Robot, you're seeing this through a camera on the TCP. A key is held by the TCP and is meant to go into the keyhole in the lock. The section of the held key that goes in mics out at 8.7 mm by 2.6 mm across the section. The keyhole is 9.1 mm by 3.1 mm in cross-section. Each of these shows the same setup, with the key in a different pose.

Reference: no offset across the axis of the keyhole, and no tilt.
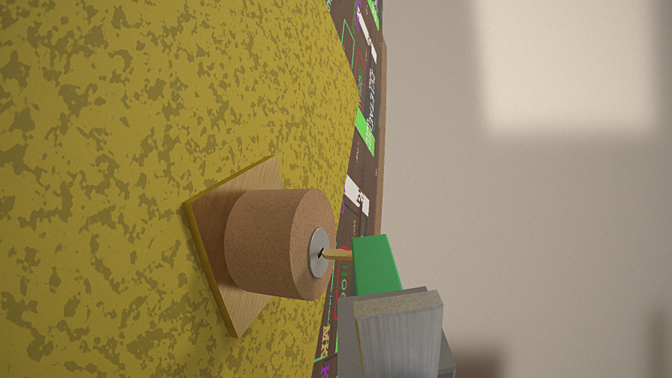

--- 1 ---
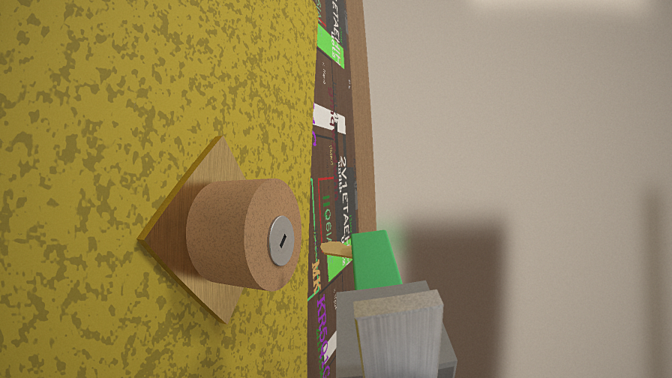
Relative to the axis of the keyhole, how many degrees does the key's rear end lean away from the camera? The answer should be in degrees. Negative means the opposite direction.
4
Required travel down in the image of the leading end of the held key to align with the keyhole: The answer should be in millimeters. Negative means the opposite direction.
-2
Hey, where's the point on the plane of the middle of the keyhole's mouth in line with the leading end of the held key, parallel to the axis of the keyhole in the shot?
(287, 244)

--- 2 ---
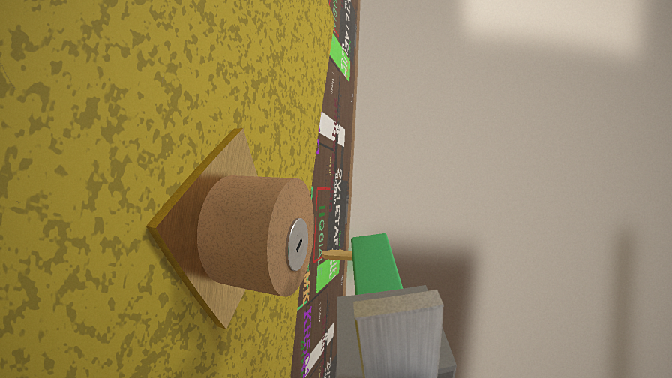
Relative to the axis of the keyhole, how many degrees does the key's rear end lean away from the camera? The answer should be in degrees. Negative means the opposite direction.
-6
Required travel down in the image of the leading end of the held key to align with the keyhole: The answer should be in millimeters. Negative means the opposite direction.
-3
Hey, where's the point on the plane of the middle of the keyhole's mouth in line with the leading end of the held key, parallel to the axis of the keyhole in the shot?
(305, 251)

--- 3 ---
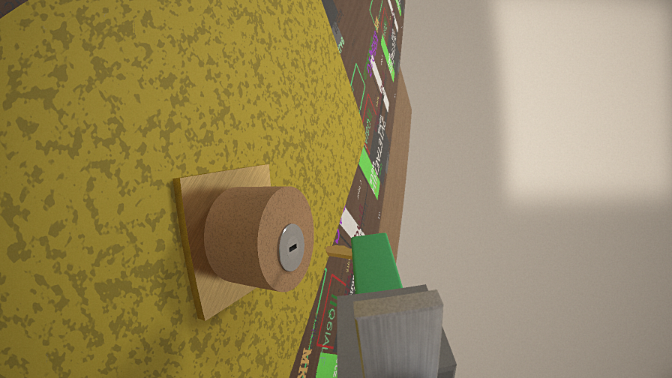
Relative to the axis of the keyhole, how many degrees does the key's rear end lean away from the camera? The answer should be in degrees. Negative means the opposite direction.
-8
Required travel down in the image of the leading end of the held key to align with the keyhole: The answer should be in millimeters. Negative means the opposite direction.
1
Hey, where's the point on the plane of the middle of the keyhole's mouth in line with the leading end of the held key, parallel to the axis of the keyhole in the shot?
(296, 246)

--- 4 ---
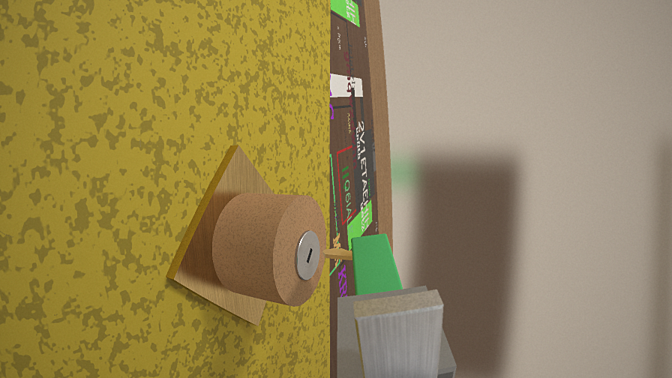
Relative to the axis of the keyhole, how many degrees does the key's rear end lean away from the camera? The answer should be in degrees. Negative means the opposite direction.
-2
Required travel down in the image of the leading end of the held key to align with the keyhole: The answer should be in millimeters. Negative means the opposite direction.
3
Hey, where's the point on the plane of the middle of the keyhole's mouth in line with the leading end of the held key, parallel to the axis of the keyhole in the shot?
(311, 250)

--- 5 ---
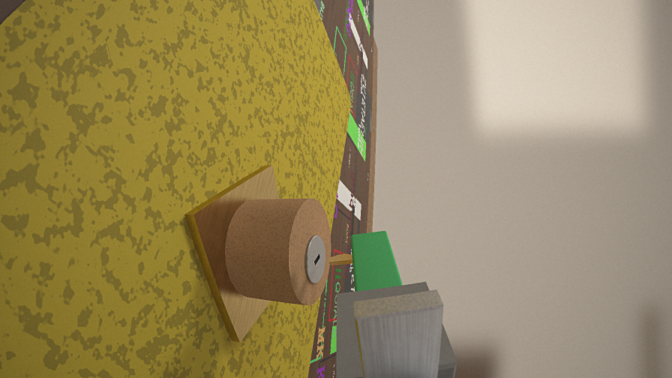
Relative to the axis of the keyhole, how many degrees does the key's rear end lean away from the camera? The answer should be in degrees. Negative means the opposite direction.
-19
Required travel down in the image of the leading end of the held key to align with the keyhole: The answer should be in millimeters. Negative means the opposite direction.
0
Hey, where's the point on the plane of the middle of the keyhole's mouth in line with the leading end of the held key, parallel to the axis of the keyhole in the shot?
(317, 259)
